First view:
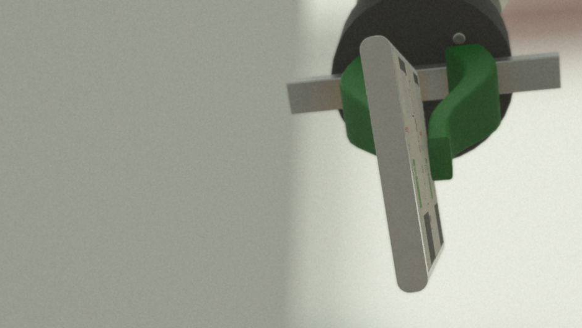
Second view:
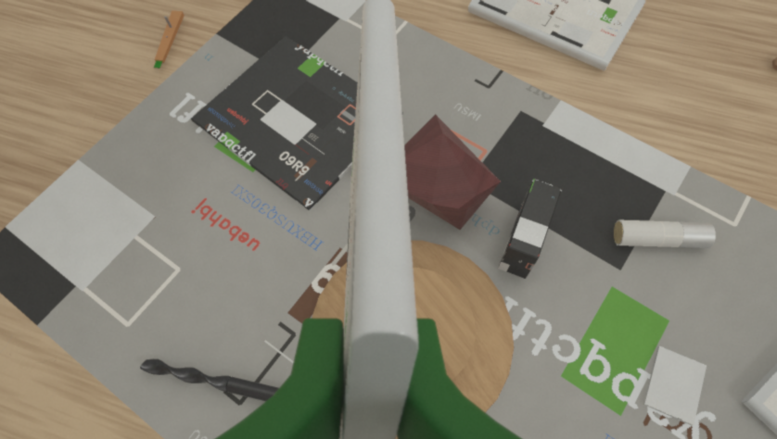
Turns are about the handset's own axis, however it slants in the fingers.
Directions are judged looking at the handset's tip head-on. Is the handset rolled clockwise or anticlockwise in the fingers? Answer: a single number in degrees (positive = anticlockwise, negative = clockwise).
4

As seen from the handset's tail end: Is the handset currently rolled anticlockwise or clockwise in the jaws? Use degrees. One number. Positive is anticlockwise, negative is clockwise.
-4

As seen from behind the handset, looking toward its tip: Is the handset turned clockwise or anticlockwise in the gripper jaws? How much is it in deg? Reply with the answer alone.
4 deg clockwise
